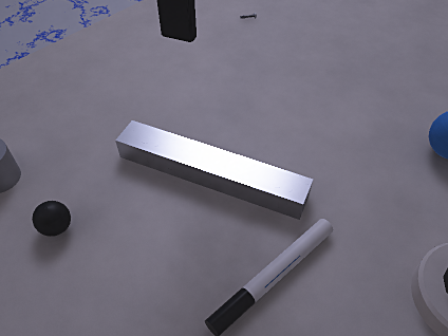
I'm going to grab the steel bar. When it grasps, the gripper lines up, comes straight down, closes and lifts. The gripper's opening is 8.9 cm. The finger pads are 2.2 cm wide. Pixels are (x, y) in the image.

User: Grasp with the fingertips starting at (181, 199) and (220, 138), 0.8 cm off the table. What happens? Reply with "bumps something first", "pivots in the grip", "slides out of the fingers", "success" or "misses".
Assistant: success
